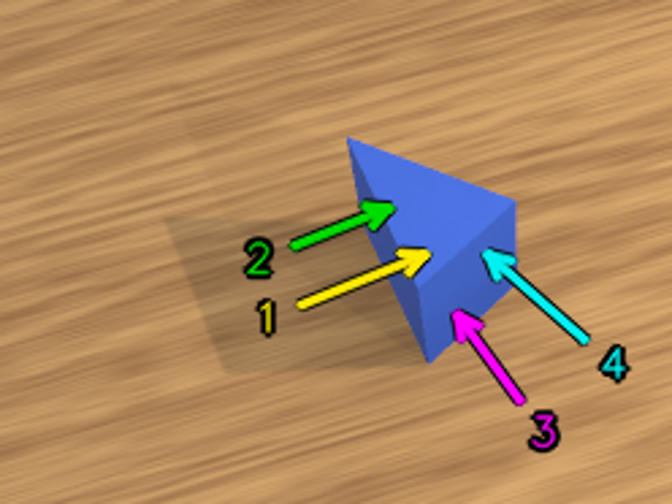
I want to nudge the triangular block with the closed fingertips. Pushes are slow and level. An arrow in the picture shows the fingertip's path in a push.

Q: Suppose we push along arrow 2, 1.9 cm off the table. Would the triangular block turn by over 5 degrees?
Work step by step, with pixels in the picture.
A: The push goes from [294, 245] to [388, 208].
In the picture, it goes mostly right.
The center of mass is at [431, 250]. Projected to the push's height, it's at [431, 255].
The push's line passes above the center of mass.
Pushing right, above the center of mass, turns it clockwise.
Answer: Yes.
